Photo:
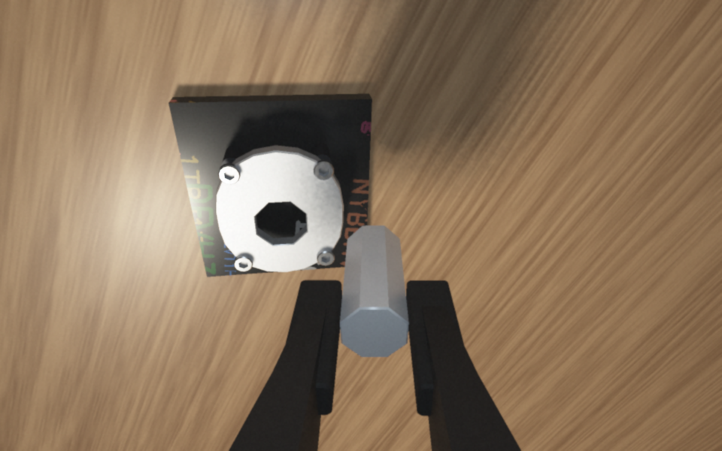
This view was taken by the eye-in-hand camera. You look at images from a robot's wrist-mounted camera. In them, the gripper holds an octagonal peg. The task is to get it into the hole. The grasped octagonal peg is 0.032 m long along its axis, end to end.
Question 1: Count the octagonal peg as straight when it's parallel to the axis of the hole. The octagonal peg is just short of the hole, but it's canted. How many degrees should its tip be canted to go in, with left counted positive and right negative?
+9°

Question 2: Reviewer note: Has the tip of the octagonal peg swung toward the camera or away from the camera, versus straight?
The tip has swung 3° away from the camera.

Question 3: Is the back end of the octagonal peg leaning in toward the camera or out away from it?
toward

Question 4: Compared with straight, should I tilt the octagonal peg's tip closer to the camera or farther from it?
Closer to the camera.

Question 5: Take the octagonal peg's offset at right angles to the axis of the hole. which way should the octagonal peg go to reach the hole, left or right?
left

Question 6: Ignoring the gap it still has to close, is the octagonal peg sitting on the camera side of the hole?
No

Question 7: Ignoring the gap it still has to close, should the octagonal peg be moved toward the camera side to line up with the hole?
Yes

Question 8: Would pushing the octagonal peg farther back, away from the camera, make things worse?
Yes
